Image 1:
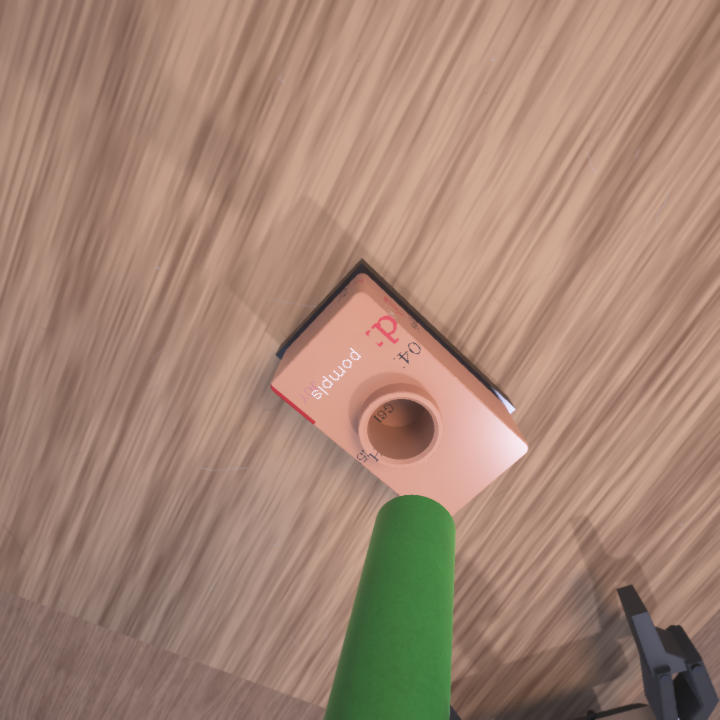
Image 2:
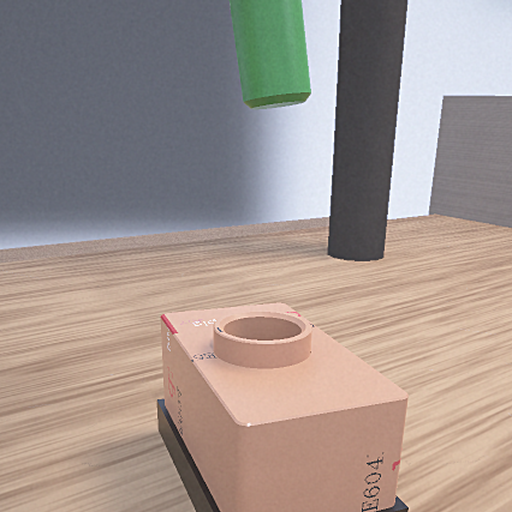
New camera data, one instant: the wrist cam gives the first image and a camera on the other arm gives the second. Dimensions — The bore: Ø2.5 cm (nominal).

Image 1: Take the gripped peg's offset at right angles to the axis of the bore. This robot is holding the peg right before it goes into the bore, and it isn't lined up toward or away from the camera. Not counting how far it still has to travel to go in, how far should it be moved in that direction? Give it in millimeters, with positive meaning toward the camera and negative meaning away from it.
-7.7 mm
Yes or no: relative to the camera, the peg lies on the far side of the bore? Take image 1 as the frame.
No
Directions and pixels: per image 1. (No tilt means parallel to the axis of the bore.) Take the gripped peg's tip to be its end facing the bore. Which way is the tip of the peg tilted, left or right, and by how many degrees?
Right, 10 degrees
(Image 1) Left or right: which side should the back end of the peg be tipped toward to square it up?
Right
